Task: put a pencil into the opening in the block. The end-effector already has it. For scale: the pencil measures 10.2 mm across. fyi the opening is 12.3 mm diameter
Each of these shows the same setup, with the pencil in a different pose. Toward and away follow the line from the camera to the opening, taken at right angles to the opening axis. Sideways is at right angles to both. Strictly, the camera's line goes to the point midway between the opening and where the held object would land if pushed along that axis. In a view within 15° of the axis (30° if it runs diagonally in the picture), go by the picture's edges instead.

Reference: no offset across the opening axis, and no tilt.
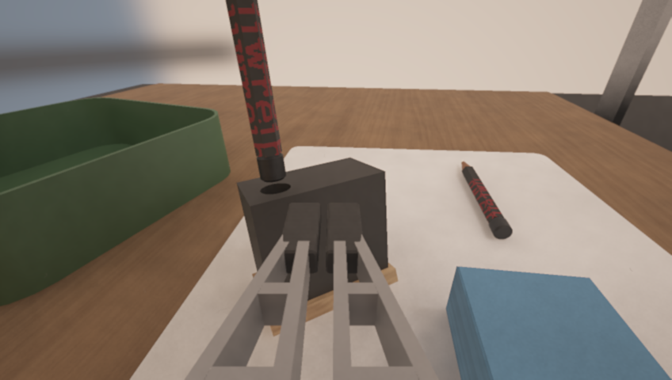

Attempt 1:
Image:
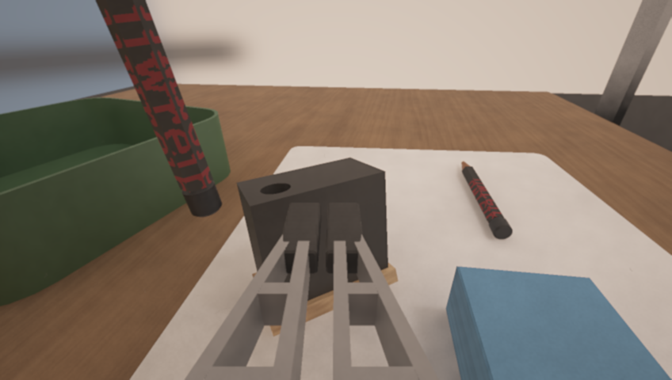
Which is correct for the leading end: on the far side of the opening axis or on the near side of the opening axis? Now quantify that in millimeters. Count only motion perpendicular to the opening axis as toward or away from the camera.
near side, 10.2 mm
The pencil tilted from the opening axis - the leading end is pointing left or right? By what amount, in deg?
right, 5°
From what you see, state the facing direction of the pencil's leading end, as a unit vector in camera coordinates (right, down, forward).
[0.12, 0.86, 0.50]

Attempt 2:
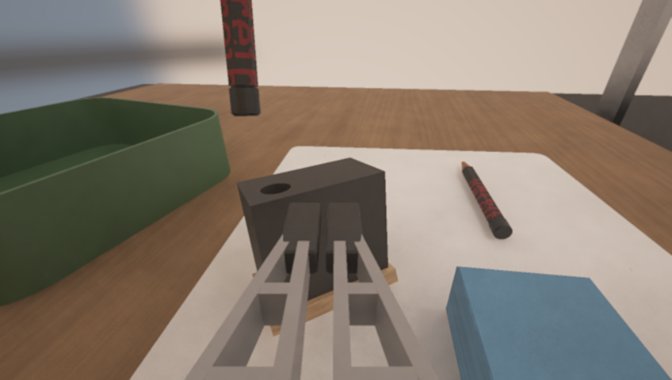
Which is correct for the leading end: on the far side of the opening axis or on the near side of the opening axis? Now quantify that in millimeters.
near side, 0.1 mm
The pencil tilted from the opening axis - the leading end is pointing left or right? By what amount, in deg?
left, 6°
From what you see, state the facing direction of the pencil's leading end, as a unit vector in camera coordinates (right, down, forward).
[0.01, 0.97, 0.25]

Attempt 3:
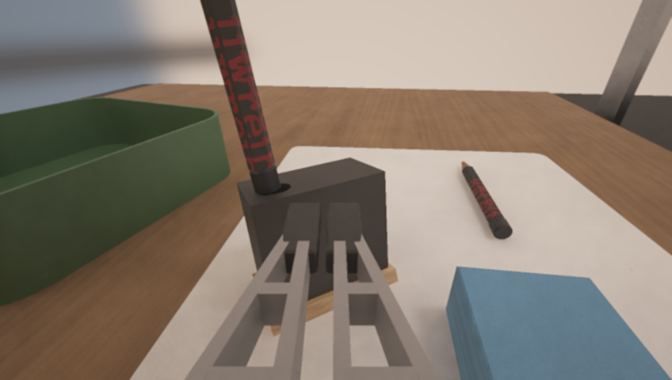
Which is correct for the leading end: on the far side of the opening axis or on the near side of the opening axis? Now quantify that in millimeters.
near side, 2.4 mm
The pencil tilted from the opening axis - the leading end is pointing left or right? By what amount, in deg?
right, 4°
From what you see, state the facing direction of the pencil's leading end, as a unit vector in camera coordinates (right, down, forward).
[0.14, 0.90, 0.42]

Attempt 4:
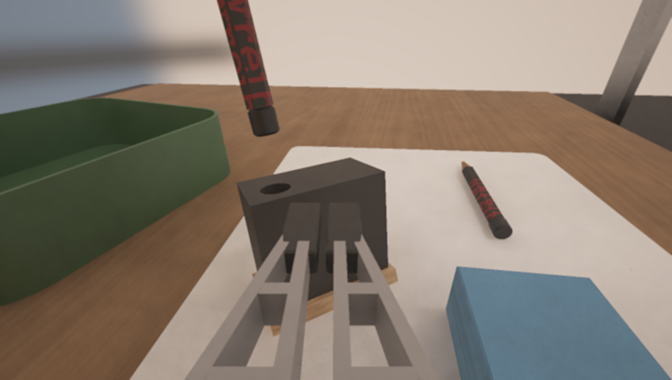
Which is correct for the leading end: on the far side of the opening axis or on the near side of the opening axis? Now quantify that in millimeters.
far side, 2.7 mm
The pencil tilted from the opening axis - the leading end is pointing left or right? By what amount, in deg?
right, 4°
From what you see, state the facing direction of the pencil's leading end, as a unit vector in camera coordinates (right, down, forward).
[0.18, 0.92, 0.34]

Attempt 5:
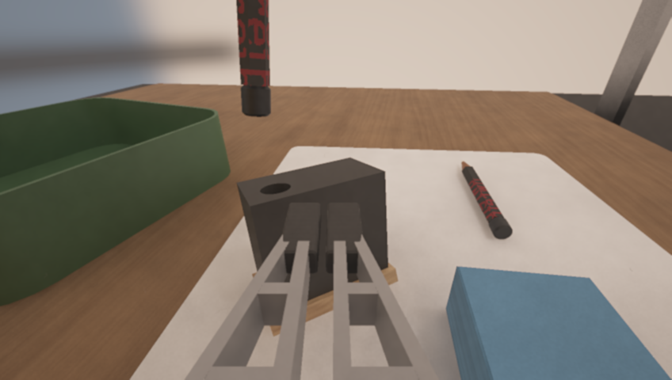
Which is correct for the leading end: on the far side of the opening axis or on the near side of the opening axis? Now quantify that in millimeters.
near side, 0.5 mm
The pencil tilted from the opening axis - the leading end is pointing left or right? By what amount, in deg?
left, 9°
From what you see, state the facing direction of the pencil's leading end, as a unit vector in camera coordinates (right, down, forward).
[-0.07, 0.92, 0.38]

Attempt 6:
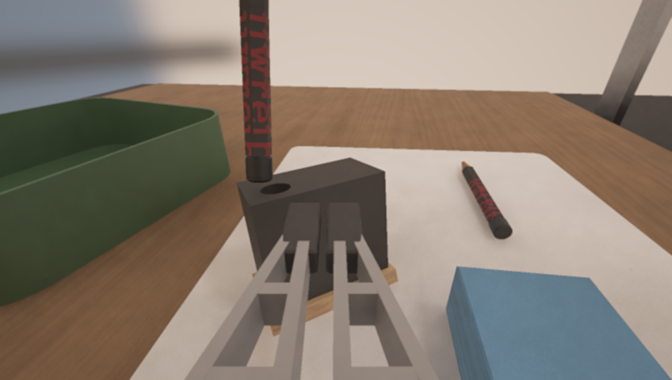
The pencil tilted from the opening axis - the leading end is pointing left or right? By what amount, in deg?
left, 9°
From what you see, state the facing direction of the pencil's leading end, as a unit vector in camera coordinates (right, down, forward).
[-0.03, 0.97, 0.23]

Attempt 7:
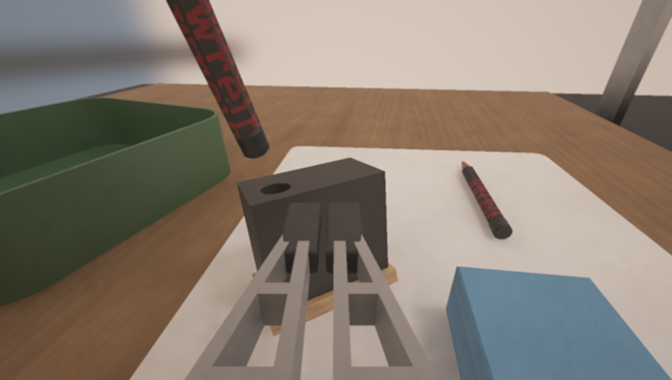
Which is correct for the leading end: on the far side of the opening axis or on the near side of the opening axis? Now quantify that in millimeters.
near side, 1.1 mm
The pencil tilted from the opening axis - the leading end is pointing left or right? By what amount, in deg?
right, 11°
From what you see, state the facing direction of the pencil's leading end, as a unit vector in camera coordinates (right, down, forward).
[0.18, 0.71, 0.68]
